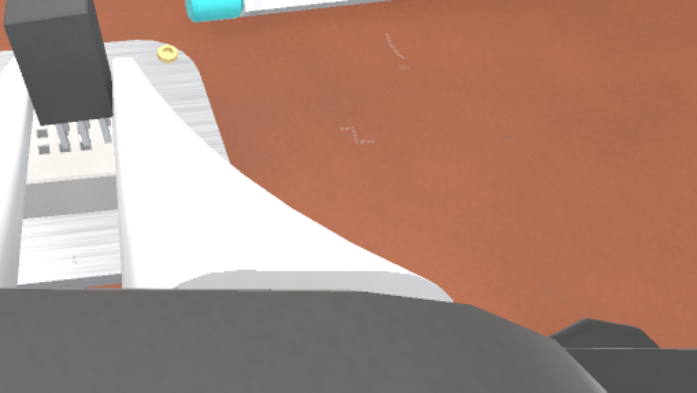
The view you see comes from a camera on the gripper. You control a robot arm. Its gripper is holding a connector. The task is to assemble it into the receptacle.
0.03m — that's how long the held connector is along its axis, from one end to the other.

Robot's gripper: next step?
Tilt the connector's top 11.3° right, pivoting on its tip. Roll it 7.1° counterclockwise, as seen from its top. Shift the connector 3.9 mm left and 1.2 mm farther from the camera. Then push it straight in.
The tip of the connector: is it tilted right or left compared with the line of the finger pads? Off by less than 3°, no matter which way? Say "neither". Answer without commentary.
right
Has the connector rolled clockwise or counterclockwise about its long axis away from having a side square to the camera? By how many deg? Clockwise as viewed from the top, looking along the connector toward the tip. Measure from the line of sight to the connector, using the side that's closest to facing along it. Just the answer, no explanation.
12.9° clockwise
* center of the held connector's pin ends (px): [87, 134]
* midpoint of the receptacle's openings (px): [64, 139]
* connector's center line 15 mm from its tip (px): [68, 73]
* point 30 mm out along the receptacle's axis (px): [61, 4]
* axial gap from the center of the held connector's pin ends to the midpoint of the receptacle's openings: 2.7 mm
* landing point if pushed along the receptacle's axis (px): [86, 144]
